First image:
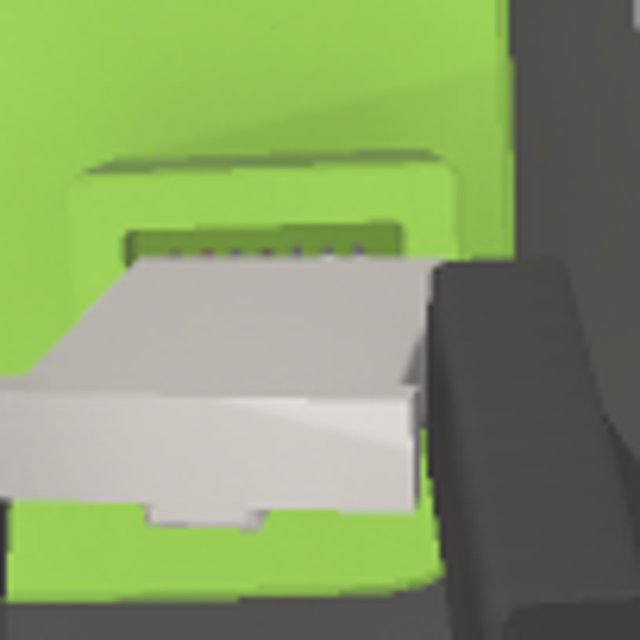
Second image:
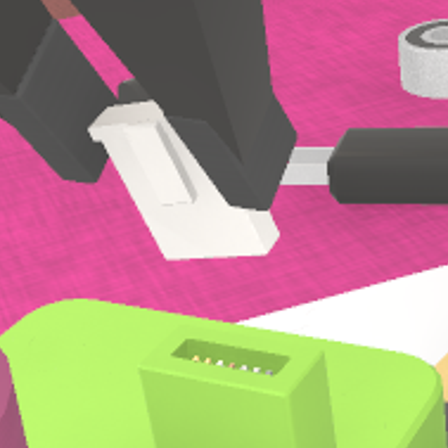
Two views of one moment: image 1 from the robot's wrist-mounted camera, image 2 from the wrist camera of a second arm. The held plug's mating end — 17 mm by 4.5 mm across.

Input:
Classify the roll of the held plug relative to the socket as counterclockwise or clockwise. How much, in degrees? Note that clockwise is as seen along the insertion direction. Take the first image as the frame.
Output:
0.2° clockwise
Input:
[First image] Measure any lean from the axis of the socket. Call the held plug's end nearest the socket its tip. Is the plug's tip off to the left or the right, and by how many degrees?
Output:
The right, 10.9°
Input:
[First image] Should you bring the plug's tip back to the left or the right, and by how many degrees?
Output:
The left, 10.9°
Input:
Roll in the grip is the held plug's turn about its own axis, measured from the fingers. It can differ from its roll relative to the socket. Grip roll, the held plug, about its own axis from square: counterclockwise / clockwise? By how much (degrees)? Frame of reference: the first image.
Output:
0.8° counterclockwise
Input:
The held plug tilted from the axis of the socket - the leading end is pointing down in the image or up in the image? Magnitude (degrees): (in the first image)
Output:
10.9° up
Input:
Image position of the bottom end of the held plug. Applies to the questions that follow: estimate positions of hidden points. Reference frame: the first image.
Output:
(293, 297)
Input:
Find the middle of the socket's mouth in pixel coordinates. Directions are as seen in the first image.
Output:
(264, 265)
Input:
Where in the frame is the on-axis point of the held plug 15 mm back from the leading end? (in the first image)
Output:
(230, 395)
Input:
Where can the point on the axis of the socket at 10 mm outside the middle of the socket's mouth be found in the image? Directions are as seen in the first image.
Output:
(262, 282)
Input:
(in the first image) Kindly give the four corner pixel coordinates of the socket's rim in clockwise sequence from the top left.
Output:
(122, 231), (404, 220), (407, 299), (126, 309)
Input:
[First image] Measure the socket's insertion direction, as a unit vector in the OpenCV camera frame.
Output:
[0.05, -0.13, 0.99]
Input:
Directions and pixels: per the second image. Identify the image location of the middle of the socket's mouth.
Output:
(230, 356)
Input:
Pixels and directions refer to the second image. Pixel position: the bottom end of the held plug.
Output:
(222, 248)
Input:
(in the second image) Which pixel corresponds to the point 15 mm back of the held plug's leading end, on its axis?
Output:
(175, 156)
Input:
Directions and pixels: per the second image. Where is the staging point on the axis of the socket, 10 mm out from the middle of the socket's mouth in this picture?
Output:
(219, 295)
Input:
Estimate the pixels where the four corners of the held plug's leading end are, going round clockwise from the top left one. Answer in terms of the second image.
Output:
(181, 241), (282, 235), (267, 256), (165, 261)
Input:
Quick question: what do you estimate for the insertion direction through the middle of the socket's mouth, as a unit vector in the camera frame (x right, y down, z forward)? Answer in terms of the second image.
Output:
[0.10, 0.87, 0.48]
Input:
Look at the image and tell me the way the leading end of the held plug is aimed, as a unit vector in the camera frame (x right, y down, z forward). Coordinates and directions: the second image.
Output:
[0.35, 0.78, 0.52]
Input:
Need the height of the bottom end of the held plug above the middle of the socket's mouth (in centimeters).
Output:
1.8
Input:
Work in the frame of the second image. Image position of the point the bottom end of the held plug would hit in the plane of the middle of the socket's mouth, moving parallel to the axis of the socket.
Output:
(241, 358)
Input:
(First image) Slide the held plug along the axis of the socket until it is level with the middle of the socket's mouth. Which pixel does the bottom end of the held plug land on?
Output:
(293, 264)
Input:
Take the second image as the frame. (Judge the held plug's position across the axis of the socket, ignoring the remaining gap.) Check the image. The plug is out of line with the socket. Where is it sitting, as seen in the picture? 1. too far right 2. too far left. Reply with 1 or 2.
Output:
1
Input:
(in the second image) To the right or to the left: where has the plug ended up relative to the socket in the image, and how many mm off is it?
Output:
To the right, 1 mm
